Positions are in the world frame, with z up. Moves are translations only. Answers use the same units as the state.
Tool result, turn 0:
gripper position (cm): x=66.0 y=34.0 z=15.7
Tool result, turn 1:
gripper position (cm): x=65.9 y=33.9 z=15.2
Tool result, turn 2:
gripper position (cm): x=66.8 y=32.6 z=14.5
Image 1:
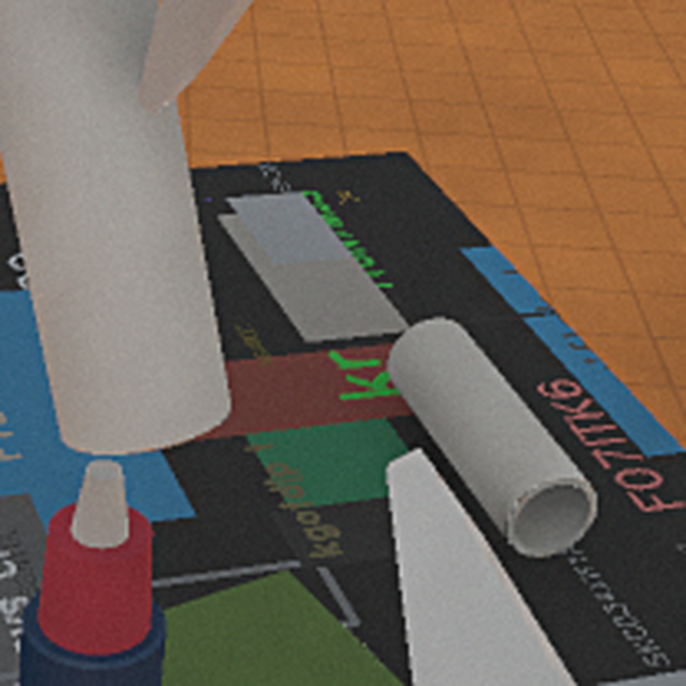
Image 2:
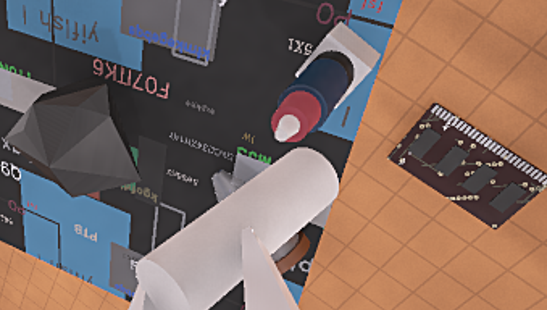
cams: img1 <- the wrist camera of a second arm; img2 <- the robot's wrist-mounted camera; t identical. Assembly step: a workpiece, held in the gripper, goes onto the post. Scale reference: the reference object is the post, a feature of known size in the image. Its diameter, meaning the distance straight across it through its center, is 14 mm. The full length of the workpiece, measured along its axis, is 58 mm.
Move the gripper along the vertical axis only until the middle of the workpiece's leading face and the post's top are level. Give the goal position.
x=66.8 y=32.6 z=12.9

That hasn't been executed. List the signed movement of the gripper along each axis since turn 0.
x=0.8 y=-1.4 z=-1.2

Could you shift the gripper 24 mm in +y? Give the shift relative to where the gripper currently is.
x=0.0 y=2.4 z=0.0
